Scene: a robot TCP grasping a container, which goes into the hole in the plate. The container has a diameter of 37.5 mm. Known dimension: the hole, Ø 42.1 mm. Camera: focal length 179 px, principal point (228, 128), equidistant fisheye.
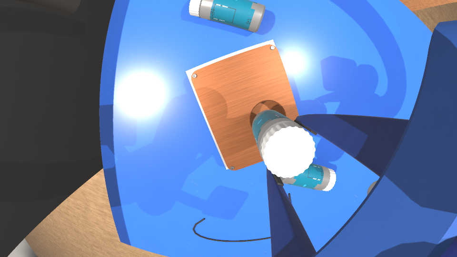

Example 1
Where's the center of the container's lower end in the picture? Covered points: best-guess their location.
(268, 126)
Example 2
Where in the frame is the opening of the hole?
(268, 118)
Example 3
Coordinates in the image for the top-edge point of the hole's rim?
(269, 100)
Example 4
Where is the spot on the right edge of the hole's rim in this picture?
(285, 118)
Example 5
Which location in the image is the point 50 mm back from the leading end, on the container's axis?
(278, 138)
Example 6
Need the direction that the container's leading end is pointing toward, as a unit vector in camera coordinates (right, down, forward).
[0.05, -0.22, 0.97]
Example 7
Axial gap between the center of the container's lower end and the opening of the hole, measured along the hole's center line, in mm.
Hard to tell from this far: probably 6 to 28 mm. A closer look would help.
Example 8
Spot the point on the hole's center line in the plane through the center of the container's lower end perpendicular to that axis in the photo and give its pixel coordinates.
(271, 121)
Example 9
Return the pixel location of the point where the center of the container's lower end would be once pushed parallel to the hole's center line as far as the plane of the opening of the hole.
(265, 123)
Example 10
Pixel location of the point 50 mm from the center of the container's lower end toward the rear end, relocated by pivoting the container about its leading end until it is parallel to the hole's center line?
(281, 141)
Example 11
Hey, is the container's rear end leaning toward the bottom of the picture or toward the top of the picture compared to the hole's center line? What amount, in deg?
Up, 2°
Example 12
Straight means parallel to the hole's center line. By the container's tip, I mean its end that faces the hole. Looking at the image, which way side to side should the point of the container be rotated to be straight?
Left
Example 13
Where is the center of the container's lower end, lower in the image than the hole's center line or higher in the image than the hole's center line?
Lower
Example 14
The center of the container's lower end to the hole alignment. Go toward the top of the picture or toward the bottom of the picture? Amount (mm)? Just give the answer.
Up, 5.3 mm
